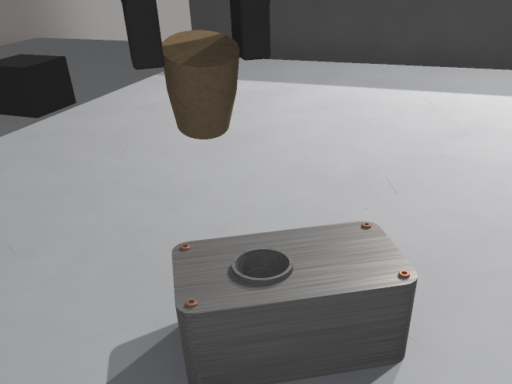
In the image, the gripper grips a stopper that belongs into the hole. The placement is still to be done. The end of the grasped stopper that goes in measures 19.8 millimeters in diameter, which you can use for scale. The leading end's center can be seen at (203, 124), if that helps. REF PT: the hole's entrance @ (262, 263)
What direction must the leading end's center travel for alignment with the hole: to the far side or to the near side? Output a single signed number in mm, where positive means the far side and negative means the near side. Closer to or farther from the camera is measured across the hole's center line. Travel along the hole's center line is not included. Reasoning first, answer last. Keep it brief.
Leading end at (203, 124), hole at (262, 263)
Gap along the axis ≈ 53.8 mm
Pushed straight in, it lands at (218, 271)
Its miss has a component of 5.9 px to the near side
Scale that way ≈ 1.46 px/mm
Offset = 5.9 / 1.46 = 4.0 mm
=> 4.0
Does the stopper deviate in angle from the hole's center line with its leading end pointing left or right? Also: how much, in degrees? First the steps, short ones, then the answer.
Leading end at (203, 124)
20 mm back along its center line: (201, 60)
If it were straight, that would be at (196, 53)
The difference has a component of 5.0 px right
At about 3.61 px/mm, that's 5.0 / 3.61 = 1.4 mm
Its back end leans asin(1.4 / 20) = 4° that way, so its leading end points left
=> Left, 4 degrees
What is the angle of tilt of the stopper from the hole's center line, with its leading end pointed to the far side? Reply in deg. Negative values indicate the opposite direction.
17
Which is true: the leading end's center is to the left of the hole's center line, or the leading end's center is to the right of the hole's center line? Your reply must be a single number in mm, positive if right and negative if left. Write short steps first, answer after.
Leading end at (203, 124), hole at (262, 263)
Gap along the axis ≈ 53.8 mm
Pushed straight in, it lands at (218, 271)
Its miss has a component of 44.7 px left
Scale that way ≈ 2.72 px/mm
Offset = 44.7 / 2.72 = 16.4 mm
=> -16.4
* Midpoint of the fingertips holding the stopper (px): (200, 59)
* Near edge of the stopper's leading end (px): (202, 139)
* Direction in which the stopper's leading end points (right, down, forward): [-0.06, 0.64, 0.76]
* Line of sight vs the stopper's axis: 57 degrees
